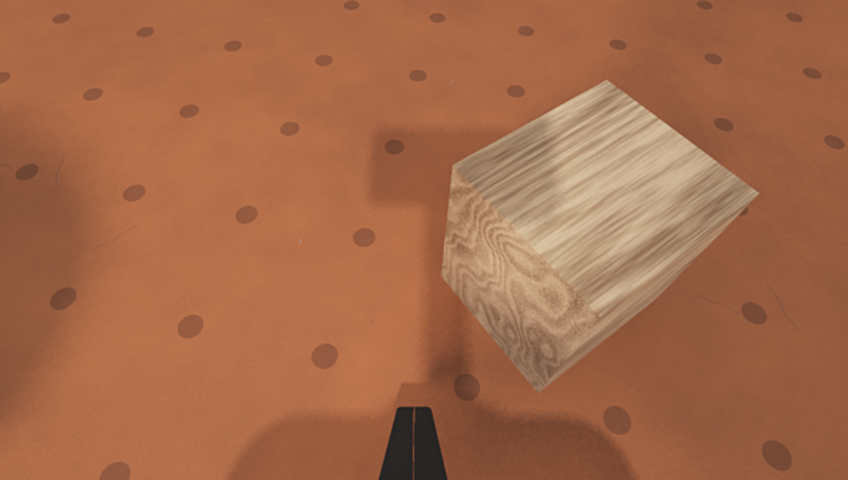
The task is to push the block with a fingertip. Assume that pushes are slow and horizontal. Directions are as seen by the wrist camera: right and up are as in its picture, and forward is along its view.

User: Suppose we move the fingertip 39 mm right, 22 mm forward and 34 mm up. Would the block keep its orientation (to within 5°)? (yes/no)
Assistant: yes
